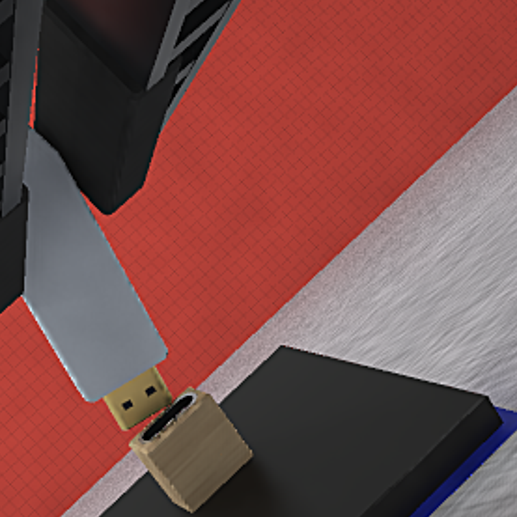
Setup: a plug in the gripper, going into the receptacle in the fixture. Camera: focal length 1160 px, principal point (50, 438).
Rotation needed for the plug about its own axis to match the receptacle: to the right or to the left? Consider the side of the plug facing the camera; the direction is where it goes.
Right
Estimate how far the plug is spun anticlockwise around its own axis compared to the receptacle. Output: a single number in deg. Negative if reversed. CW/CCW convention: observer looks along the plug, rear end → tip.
-12
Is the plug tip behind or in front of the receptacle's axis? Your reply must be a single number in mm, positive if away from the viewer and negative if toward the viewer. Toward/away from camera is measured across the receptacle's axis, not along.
3.4
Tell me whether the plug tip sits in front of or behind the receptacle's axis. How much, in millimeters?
Behind, 3.4 mm
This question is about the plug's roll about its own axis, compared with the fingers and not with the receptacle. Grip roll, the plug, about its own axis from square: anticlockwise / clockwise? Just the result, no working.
Clockwise
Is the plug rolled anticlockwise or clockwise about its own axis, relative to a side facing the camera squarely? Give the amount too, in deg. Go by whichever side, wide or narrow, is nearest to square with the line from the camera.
Anticlockwise, 4 degrees
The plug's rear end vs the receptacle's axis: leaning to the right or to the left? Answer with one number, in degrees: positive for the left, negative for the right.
-7
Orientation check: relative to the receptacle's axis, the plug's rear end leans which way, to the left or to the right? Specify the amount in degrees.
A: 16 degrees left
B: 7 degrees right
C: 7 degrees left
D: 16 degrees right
B
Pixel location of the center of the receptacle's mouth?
(167, 418)
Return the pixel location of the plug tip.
(147, 414)
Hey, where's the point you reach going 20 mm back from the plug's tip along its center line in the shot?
(77, 293)
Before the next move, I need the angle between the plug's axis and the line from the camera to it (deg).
66 degrees
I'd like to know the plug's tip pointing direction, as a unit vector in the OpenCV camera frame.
[0.49, 0.78, 0.38]
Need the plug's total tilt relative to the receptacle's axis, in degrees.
7 degrees
